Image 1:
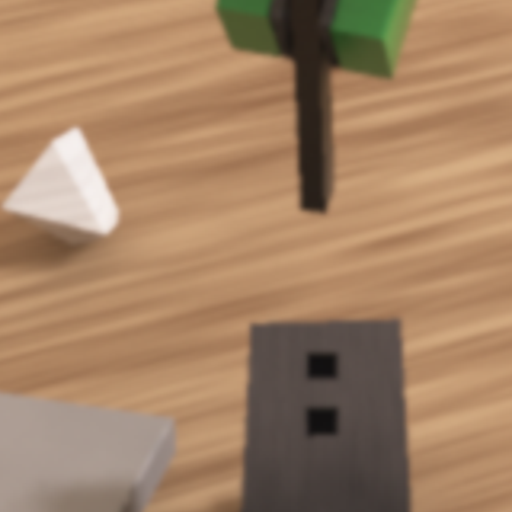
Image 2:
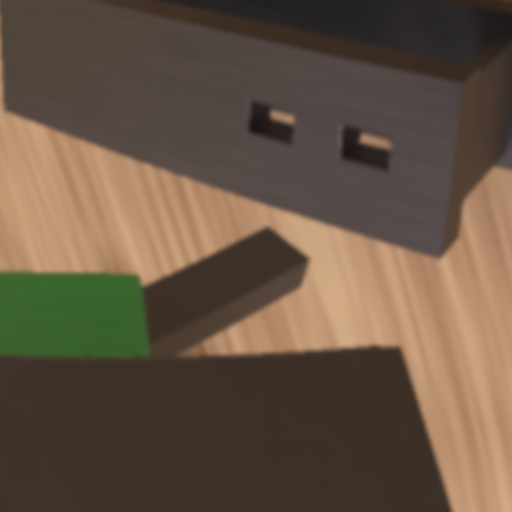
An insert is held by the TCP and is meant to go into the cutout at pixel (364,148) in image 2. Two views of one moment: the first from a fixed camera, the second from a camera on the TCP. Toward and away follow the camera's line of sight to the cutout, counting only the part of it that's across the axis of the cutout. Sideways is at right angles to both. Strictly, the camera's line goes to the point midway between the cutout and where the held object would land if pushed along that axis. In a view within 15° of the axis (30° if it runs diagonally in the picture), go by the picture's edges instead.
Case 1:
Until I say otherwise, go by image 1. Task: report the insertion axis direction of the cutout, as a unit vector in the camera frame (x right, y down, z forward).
[0.01, 0.91, 0.41]
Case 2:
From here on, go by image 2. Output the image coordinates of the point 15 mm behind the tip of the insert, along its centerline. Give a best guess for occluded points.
(194, 303)
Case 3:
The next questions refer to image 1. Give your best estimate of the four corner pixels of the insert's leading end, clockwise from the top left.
(309, 184), (335, 187), (326, 214), (300, 210)
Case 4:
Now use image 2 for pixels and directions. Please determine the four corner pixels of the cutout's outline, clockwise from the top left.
(341, 125), (390, 137), (386, 171), (339, 158)
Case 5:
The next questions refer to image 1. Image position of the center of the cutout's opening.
(322, 365)
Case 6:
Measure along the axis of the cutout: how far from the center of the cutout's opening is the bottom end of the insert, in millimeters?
32.3 mm
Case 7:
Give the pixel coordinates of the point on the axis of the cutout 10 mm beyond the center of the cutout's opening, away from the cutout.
(320, 320)
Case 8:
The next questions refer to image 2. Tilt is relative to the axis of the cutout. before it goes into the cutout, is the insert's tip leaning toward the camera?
yes
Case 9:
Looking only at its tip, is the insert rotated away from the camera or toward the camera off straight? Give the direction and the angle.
Toward the camera, 6.6°
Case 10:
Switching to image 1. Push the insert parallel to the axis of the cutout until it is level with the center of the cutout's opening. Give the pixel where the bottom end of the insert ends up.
(321, 346)
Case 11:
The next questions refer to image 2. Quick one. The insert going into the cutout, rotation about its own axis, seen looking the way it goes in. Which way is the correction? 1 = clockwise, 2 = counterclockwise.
2
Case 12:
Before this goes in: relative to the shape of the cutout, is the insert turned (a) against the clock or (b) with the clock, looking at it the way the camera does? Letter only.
b
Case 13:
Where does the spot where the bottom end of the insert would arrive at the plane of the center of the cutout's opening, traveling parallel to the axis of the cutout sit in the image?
(400, 157)
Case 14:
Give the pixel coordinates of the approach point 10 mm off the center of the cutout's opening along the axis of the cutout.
(331, 174)
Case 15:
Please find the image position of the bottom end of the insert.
(284, 256)
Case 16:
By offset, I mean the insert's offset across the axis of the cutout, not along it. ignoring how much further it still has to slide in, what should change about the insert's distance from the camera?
make it farther
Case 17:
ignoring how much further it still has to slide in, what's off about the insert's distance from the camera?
it's too close
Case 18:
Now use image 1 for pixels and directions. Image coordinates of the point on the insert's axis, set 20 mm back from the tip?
(314, 114)
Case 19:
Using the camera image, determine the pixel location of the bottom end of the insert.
(317, 199)
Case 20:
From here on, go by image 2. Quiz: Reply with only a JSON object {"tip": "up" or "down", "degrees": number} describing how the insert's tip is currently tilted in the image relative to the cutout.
{"tip": "down", "degrees": 8.2}
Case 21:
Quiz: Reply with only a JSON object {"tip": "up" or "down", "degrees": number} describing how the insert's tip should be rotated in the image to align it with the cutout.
{"tip": "up", "degrees": 8.2}
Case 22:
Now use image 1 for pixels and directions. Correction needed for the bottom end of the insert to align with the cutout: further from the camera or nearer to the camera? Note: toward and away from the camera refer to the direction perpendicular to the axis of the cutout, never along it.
nearer
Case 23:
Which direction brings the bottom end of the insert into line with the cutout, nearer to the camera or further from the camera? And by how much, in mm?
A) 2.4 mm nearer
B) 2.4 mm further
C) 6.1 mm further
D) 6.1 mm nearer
D
